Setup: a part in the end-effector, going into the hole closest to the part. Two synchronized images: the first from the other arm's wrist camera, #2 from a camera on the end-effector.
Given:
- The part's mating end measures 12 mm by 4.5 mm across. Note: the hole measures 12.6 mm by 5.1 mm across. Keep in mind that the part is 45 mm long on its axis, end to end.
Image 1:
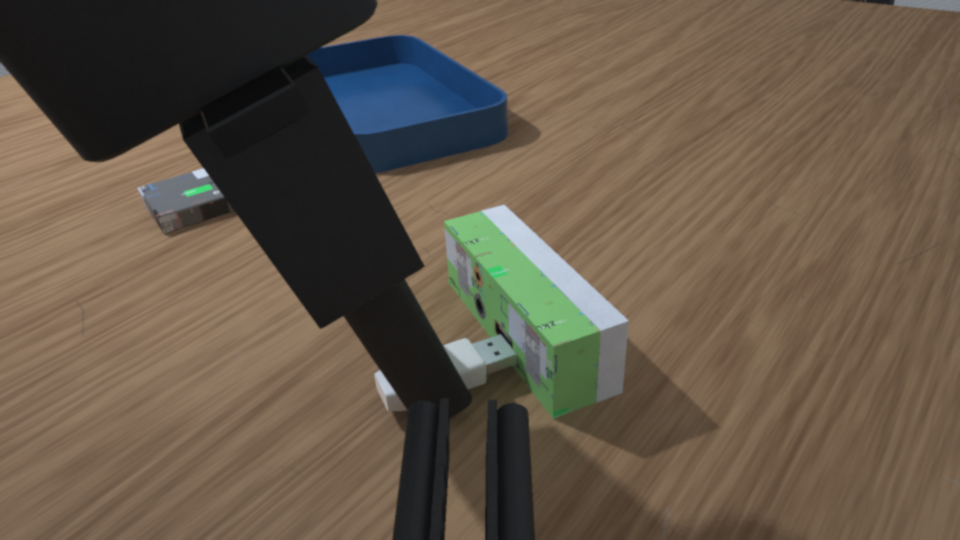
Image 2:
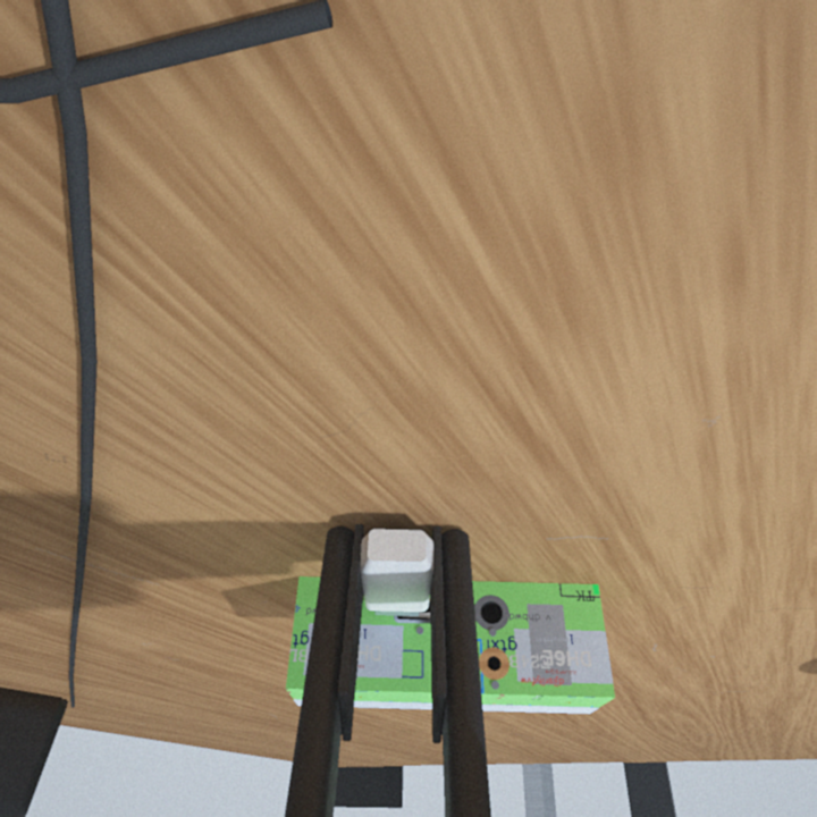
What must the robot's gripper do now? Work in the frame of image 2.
Shift the part 6.4 mm right. Then push it straight in.
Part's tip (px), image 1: [508, 348]
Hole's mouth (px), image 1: [503, 336]
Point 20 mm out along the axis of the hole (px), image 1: [450, 354]
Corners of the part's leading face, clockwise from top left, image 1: [500, 333], [516, 354], [517, 364], [501, 343]
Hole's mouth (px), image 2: [420, 610]
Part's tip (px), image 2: [397, 607]
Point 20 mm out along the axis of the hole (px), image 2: [422, 587]
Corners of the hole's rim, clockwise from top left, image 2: [397, 600], [443, 602], [443, 620], [396, 619]
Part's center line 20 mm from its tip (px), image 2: [397, 583]
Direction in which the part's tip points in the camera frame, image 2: [-0.02, 0.56, 0.83]
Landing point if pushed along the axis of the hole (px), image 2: [397, 608]
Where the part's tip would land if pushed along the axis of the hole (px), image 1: [511, 347]
